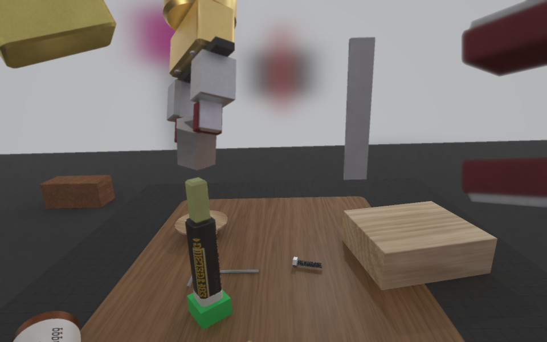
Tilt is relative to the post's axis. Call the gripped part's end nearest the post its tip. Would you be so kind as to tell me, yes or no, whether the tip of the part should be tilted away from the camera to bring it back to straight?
No
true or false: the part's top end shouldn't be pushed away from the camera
false
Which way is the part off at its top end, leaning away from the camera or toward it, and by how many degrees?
Toward the camera, 17°
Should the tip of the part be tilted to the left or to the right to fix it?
The tip should be tilted to the right.
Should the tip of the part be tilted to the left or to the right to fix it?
The tip should be tilted to the right.
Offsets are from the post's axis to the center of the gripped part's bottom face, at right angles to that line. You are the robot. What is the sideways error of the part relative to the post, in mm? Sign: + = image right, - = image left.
+2 mm
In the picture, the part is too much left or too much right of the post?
Too much right
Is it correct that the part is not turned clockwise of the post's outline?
Yes
